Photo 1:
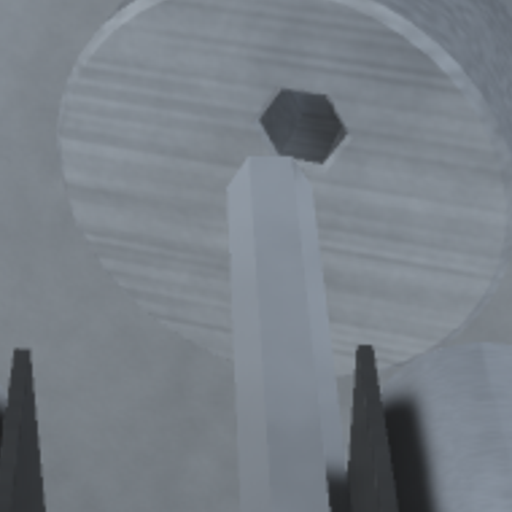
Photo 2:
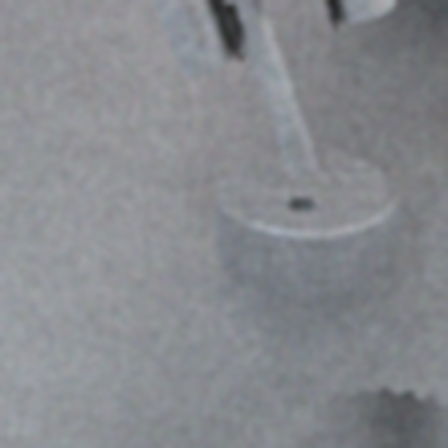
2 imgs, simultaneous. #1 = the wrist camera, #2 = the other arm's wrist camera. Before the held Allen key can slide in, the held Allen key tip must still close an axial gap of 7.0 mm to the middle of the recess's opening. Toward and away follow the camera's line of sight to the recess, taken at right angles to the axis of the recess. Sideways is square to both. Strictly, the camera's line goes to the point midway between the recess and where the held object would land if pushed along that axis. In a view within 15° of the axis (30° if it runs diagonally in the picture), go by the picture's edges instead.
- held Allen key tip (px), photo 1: [269, 184]
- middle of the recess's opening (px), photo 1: [301, 130]
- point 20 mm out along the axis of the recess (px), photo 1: [227, 272]
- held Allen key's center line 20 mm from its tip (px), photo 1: [282, 346]
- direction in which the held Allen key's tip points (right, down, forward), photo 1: [-0.02, -0.52, 0.86]
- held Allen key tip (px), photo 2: [304, 171]
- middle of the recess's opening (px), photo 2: [301, 202]
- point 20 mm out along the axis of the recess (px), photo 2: [302, 117]
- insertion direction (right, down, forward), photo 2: [-0.06, 0.86, 0.51]
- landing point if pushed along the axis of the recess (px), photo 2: [304, 200]
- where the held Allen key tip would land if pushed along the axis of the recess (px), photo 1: [292, 138]

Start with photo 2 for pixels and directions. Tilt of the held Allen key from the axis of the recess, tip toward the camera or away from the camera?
away

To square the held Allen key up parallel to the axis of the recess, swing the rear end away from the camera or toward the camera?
away

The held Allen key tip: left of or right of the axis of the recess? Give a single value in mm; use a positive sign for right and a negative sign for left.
1

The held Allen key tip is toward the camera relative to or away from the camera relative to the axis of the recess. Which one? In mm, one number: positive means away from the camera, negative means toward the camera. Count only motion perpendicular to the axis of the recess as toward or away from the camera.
1

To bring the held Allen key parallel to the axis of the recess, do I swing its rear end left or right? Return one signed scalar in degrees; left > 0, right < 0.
-18

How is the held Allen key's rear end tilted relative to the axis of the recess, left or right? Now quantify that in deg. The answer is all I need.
18° left

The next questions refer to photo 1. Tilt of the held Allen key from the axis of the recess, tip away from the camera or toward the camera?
away

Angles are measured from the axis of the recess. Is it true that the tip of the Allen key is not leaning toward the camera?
Yes
